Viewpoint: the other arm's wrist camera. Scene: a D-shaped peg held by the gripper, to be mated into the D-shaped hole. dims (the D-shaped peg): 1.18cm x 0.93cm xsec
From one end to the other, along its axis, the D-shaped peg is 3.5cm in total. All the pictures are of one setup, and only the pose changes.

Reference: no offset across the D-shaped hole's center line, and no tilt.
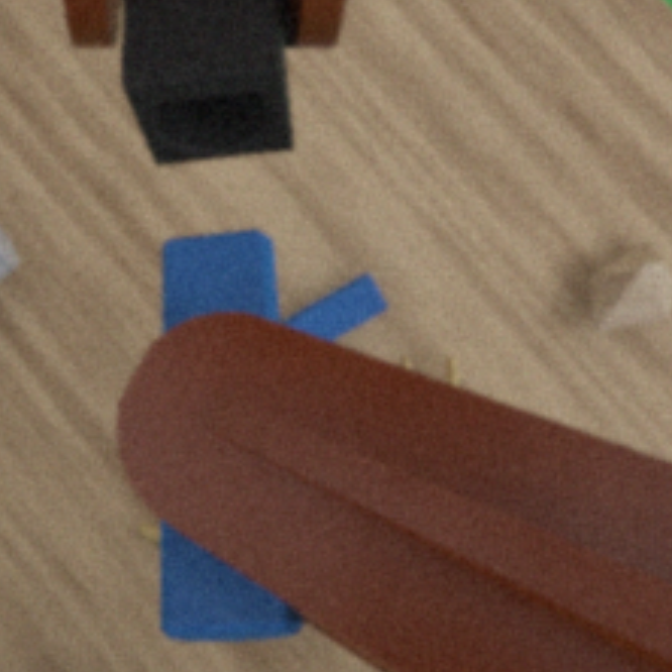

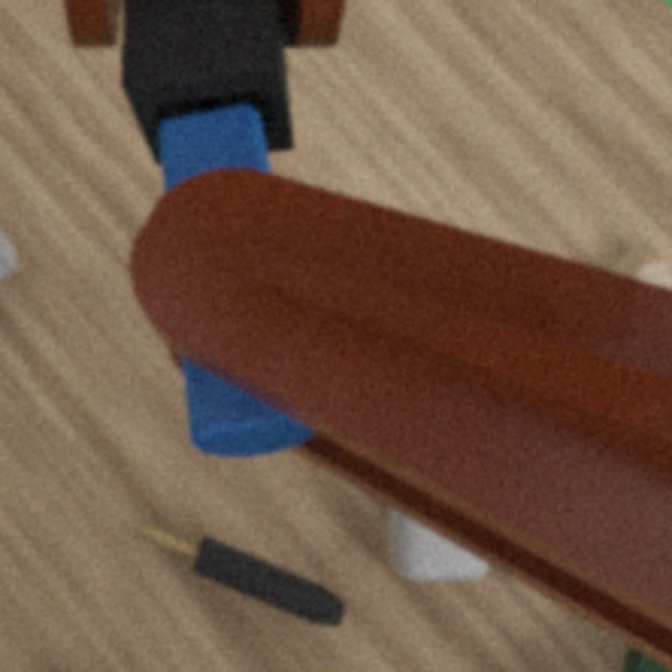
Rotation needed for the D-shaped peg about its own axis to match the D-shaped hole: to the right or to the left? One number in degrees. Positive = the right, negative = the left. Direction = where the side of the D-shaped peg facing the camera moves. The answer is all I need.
0
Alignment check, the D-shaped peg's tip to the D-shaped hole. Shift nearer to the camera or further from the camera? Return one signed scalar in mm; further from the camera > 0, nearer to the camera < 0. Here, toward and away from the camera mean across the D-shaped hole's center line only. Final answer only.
0.0
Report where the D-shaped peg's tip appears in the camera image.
(209, 126)
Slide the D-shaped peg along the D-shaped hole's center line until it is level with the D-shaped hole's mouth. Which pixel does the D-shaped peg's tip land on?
(209, 121)

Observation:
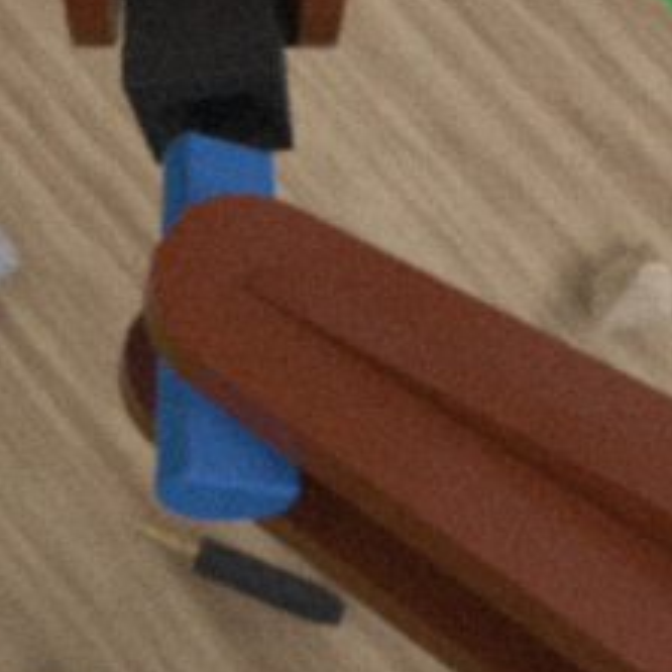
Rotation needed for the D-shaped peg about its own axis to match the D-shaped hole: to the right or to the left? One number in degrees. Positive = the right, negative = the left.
-34
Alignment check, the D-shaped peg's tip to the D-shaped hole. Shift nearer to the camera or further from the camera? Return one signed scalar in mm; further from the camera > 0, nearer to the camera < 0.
3.3
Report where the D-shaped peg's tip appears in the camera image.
(217, 157)
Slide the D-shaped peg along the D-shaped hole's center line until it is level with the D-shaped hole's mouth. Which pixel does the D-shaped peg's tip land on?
(215, 104)

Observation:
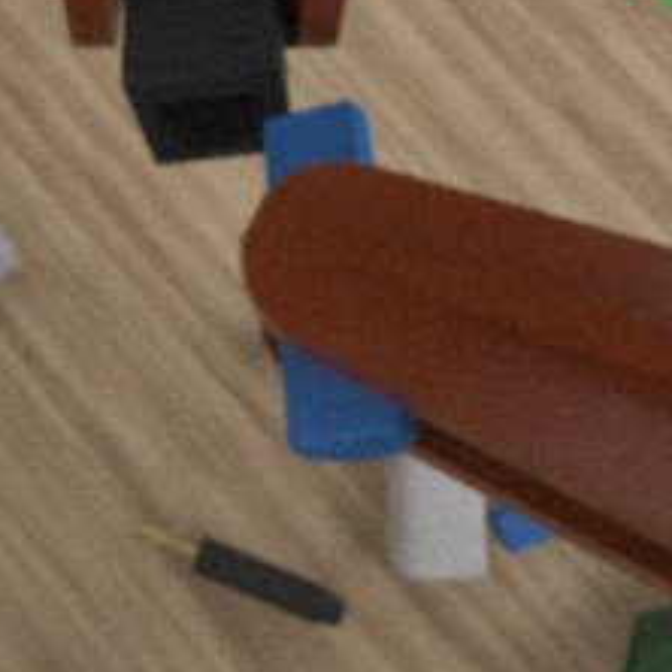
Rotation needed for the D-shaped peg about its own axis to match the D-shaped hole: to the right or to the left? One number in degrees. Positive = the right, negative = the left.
11
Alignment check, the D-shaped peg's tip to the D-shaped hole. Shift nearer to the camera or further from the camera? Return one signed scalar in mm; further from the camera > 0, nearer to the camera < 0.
0.5
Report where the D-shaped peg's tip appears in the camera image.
(314, 122)
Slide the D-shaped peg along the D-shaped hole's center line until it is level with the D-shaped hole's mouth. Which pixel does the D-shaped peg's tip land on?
(313, 111)

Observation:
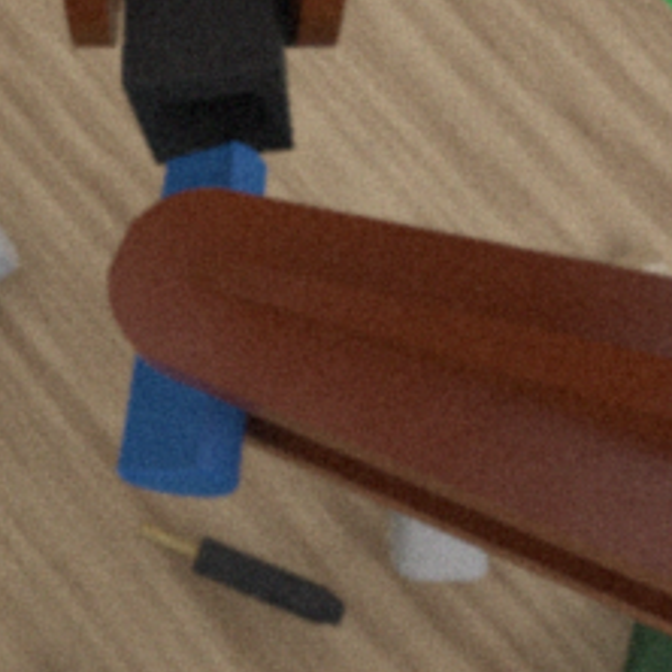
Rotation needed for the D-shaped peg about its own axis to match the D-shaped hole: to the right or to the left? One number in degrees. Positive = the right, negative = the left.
26
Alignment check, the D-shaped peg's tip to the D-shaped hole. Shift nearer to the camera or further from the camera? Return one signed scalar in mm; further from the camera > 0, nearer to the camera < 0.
-3.7
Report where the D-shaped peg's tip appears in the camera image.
(217, 162)
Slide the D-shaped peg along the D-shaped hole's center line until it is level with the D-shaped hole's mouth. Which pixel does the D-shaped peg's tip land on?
(216, 138)

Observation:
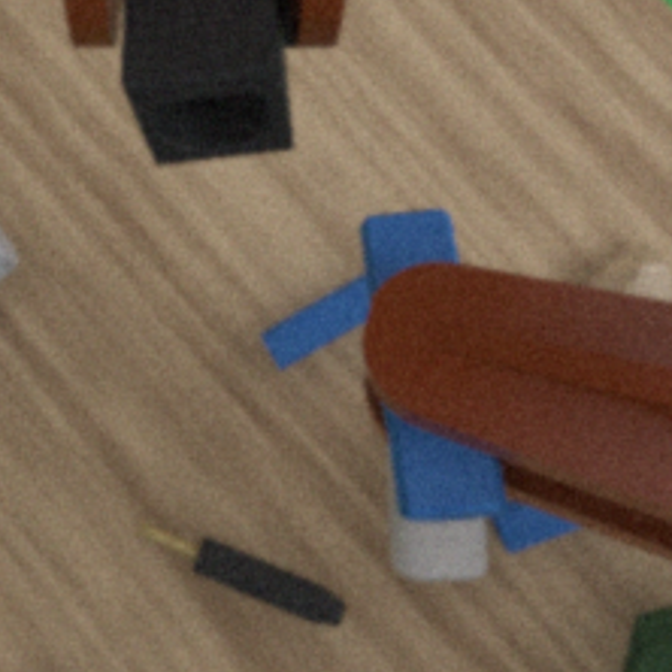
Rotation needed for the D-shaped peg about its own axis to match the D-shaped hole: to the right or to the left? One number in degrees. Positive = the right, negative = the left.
-1
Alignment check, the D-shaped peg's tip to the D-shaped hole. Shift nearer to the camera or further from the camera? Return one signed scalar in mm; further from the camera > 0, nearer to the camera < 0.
-22.8
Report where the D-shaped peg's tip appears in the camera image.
(404, 220)
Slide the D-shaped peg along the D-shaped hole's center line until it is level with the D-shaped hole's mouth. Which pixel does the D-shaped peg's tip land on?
(400, 197)

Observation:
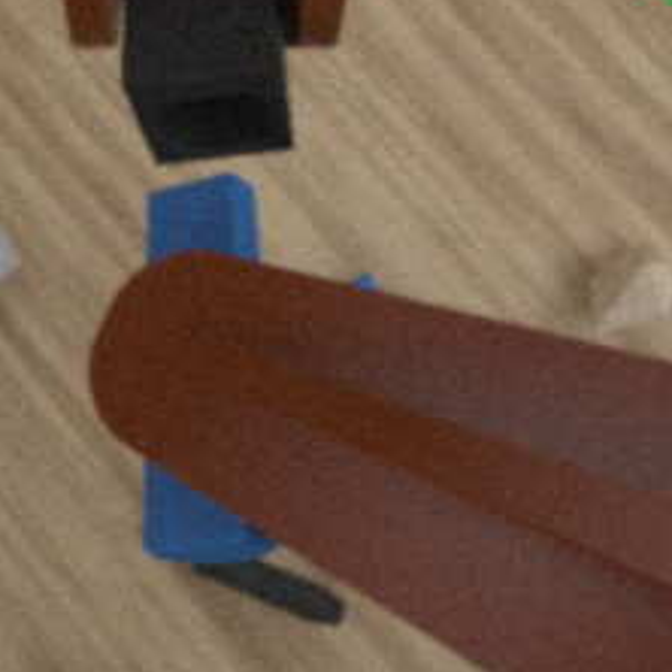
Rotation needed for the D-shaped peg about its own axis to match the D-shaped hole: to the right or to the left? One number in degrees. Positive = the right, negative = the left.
15
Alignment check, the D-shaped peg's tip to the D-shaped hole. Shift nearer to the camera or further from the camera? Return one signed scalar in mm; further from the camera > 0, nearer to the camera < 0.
0.2
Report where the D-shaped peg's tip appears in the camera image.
(201, 193)
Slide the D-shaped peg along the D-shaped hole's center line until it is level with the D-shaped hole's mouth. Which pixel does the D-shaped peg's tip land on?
(199, 120)

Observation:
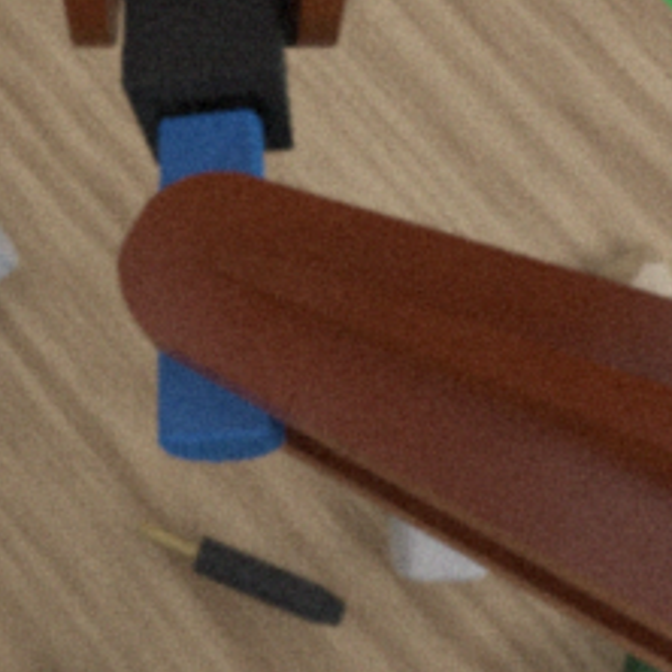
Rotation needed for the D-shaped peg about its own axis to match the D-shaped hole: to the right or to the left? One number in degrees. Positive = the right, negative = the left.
0
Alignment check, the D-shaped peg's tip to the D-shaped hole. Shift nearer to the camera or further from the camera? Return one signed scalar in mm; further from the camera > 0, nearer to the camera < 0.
-0.1
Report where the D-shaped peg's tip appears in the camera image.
(209, 127)
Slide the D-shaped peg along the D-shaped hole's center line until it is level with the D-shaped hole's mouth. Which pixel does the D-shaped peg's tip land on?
(209, 121)
